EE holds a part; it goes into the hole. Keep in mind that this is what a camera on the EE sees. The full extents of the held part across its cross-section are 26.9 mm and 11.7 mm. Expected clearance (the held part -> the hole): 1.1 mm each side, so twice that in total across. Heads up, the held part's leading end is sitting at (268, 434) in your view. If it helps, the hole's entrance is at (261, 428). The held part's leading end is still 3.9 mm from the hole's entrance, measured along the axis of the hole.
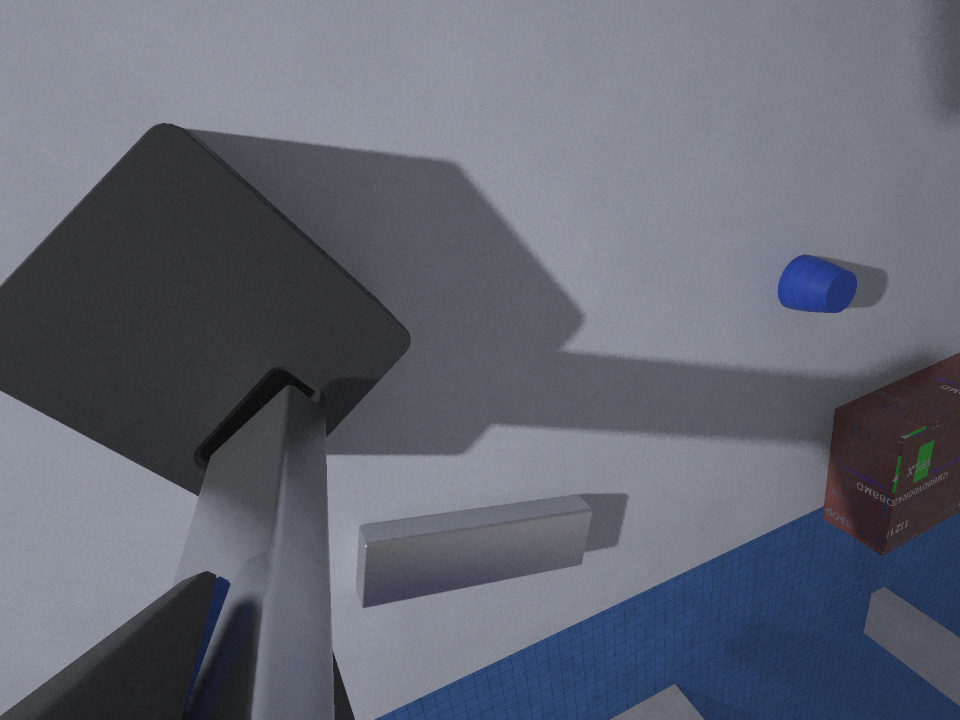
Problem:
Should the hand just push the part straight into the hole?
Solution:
No. Swing the part's rear end 7.7° right and 3.6° closer to the camera, pivoting on its leading end. Move the part 1.3 mm left. Then guide it straight in.

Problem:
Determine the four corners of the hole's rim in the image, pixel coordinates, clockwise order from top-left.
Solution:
(279, 367), (325, 400), (244, 487), (194, 458)

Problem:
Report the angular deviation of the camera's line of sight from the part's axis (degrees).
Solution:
30.9°

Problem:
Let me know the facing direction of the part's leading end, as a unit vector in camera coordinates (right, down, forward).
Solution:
[-0.26, -0.40, 0.88]

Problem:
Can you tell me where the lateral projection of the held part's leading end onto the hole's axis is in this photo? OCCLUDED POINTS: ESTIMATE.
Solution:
(262, 436)

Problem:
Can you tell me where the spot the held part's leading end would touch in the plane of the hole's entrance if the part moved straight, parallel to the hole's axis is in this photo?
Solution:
(267, 427)
